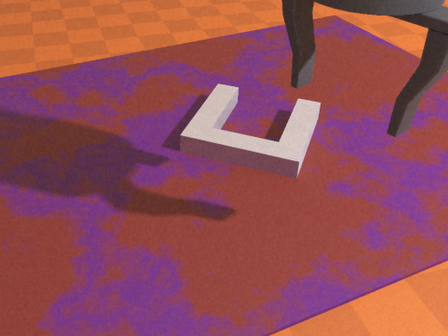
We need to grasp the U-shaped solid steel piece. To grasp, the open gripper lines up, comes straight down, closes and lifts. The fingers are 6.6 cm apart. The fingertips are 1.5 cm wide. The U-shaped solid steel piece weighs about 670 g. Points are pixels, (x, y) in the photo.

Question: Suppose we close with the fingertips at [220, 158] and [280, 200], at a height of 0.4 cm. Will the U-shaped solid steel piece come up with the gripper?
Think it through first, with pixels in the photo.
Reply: Way in: a finger hits the U-shaped solid steel piece at [227, 142].
Answer: No.
